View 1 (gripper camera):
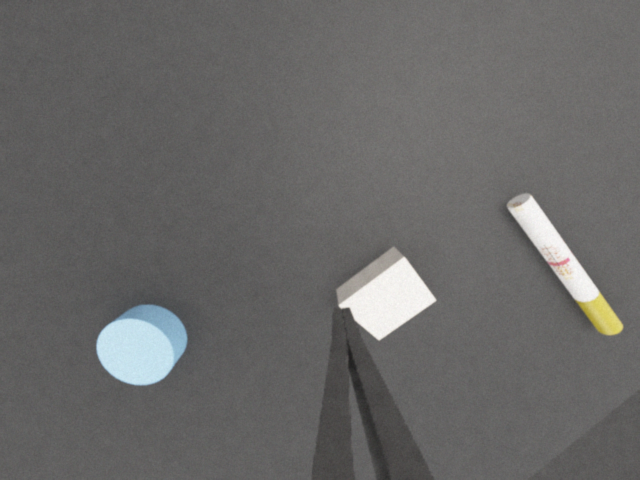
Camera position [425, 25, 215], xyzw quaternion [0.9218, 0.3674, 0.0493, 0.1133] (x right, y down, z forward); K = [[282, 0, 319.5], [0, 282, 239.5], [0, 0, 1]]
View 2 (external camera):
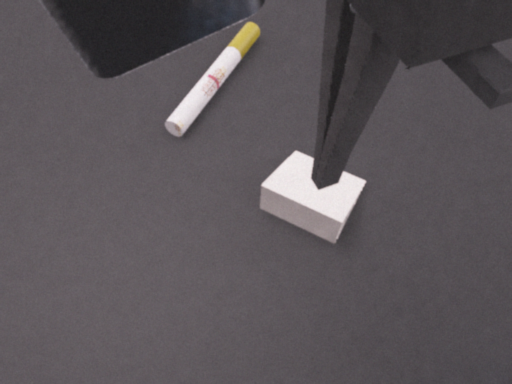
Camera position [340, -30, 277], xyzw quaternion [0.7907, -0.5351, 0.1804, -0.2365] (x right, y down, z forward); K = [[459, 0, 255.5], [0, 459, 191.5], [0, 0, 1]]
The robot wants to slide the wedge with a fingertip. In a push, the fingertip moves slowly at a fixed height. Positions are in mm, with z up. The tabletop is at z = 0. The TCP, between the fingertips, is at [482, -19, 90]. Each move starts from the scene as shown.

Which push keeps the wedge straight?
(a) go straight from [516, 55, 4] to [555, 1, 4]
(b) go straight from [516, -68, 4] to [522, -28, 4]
(b)

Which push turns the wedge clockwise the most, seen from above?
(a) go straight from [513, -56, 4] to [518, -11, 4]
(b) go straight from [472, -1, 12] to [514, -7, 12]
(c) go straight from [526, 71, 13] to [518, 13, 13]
(a)

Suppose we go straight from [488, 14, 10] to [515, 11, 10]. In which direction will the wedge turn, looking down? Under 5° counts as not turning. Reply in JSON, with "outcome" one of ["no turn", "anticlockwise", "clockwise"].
{"outcome": "clockwise"}

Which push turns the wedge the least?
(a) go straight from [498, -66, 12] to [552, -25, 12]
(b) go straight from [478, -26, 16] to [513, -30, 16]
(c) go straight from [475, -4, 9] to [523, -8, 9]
(c)

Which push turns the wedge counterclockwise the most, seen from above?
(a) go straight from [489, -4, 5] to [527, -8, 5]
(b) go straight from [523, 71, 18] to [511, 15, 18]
(b)

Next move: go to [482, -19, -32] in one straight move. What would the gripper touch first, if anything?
The table
